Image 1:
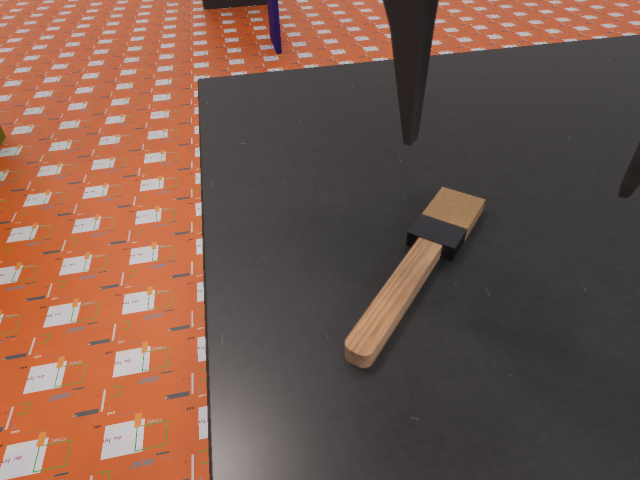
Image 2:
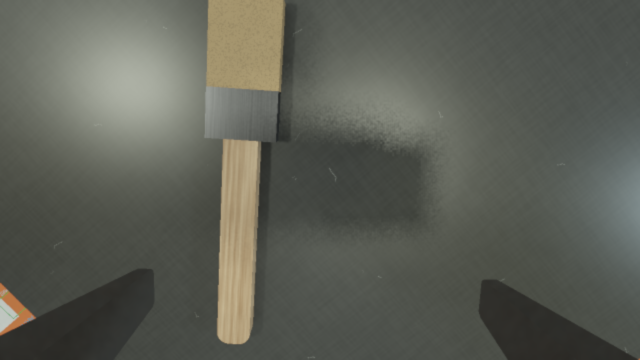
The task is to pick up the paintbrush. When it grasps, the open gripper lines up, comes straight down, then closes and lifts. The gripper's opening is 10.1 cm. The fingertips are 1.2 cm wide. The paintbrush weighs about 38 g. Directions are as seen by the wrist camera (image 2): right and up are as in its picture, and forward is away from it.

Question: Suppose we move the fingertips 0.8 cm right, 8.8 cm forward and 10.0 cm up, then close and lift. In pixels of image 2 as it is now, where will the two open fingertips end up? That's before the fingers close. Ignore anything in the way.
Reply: (236, 49) and (433, 55)

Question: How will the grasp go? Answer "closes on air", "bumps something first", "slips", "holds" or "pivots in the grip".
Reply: bumps something first
